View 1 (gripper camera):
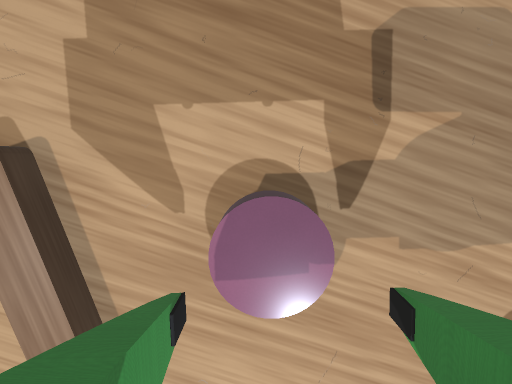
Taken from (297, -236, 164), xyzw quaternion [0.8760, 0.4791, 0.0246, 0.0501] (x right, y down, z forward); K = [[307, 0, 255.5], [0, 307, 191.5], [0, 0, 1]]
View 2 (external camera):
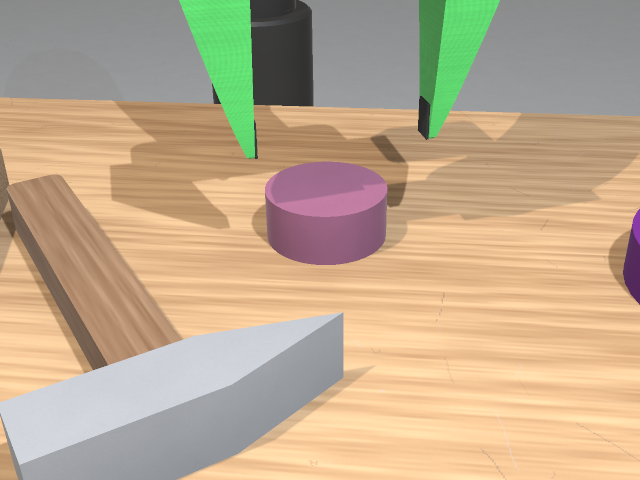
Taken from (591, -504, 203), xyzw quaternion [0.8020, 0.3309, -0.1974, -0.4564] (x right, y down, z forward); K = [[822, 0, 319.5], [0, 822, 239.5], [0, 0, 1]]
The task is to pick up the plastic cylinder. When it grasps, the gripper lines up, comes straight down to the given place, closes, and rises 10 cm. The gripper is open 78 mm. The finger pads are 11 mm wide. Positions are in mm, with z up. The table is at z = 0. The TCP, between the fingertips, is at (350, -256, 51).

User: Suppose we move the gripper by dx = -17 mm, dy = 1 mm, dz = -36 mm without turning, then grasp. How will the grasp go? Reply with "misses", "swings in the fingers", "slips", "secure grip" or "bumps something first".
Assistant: secure grip
